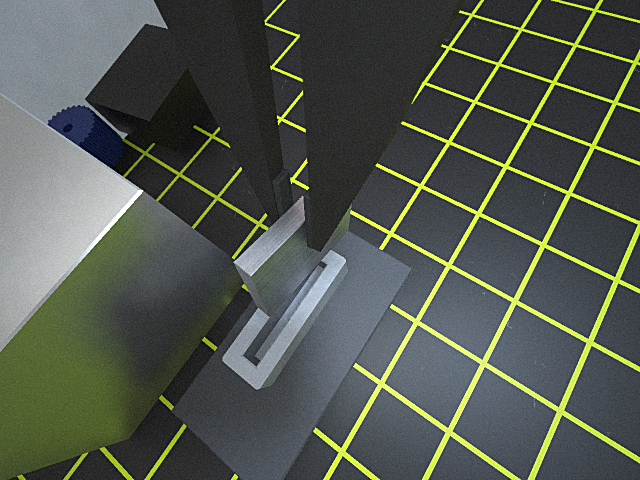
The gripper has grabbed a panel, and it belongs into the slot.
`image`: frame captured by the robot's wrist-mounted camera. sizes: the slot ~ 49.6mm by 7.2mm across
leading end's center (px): (305, 266)
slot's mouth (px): (285, 308)
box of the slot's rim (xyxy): [242, 255, 326, 366]
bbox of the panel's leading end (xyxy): [257, 222, 348, 317]
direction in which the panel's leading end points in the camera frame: [0.00, 0.50, 0.87]
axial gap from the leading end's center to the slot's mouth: 6.3 mm
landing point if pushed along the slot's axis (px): (308, 270)

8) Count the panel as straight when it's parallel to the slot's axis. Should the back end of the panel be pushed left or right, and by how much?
Left, 7°

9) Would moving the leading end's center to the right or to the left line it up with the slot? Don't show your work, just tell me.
left

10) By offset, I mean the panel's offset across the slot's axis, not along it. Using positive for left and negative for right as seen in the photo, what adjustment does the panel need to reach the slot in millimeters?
+9.1 mm

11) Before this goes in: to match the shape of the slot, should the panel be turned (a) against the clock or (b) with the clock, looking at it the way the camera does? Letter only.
a

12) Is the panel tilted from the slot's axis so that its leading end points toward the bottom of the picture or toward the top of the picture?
down

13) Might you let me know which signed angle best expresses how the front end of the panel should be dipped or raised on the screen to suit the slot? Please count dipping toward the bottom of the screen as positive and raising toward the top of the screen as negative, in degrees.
-10°

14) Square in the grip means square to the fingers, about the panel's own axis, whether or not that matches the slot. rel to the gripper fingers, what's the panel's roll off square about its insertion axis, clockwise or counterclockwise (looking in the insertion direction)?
clockwise

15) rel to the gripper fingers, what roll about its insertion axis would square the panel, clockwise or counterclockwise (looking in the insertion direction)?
counterclockwise

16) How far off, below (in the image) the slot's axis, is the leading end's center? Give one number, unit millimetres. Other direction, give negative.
-15.8
